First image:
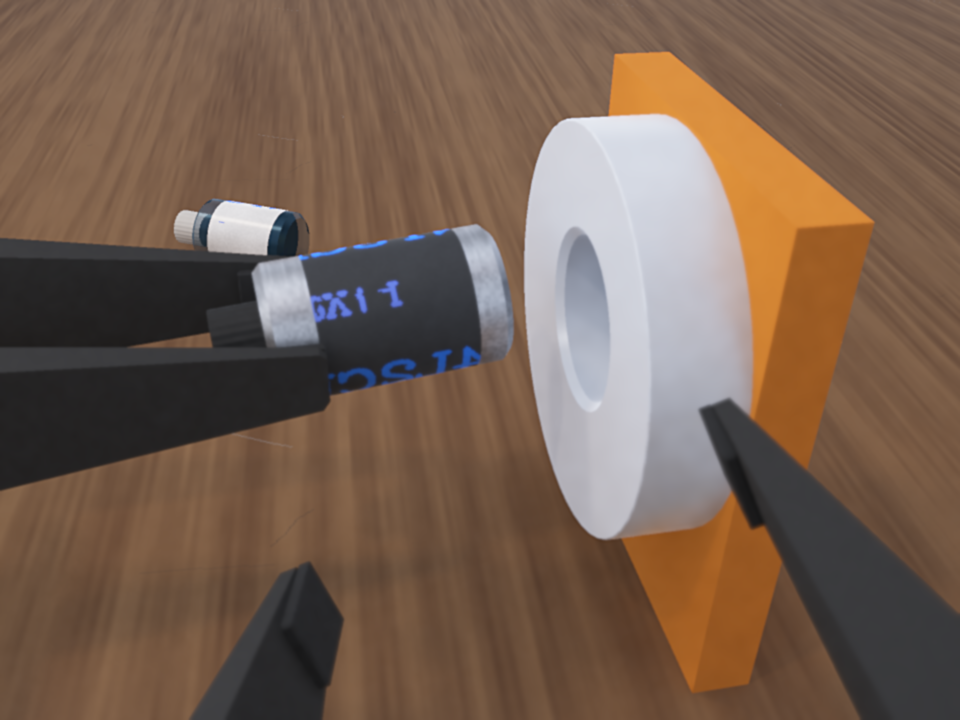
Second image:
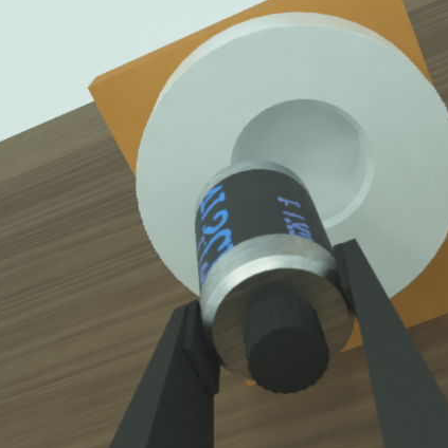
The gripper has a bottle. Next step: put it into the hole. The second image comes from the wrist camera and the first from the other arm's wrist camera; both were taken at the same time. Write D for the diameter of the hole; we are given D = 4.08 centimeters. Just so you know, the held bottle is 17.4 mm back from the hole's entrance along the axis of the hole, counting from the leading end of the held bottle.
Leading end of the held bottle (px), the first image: (494, 291)
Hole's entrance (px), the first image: (580, 319)
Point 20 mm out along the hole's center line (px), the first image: (499, 326)
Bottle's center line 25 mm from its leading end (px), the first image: (398, 310)
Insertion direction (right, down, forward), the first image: [0.98, -0.09, 0.18]
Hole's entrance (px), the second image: (302, 168)
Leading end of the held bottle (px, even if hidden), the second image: (253, 211)
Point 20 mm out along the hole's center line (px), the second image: (306, 193)
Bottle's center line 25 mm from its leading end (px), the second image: (263, 254)
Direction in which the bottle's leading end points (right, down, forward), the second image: [-0.10, -0.40, 0.91]
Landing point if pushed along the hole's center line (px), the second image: (252, 188)
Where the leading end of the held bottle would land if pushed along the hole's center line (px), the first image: (561, 285)
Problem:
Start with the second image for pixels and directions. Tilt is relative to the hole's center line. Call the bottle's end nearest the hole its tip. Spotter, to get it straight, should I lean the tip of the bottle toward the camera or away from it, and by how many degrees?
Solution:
Away from the camera, 3°
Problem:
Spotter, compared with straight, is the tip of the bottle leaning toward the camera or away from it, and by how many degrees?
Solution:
Toward the camera, 3°
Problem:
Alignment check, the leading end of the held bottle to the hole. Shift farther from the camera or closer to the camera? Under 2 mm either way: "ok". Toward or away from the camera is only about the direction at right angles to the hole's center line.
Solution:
Closer
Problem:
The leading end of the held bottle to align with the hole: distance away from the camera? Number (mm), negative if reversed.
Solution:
-5
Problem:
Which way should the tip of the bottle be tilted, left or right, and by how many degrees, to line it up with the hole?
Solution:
Right, 6 degrees
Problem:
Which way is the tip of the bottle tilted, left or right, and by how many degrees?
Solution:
Left, 6 degrees
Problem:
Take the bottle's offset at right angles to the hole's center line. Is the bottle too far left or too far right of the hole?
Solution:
left
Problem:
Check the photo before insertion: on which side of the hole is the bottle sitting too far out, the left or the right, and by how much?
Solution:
The left, 16 mm
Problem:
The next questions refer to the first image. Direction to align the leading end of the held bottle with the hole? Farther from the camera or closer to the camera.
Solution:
Closer
